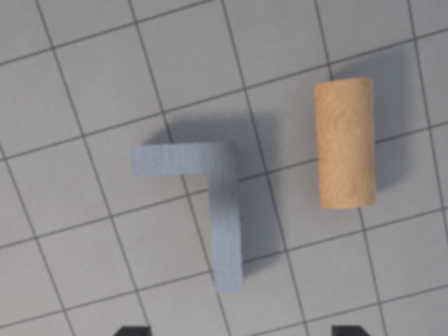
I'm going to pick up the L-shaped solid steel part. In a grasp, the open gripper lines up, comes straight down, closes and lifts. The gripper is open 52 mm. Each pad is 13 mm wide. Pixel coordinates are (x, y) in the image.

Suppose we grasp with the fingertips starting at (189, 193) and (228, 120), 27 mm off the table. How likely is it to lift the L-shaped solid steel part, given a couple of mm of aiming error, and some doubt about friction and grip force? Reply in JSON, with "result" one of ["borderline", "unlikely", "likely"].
{"result": "borderline"}
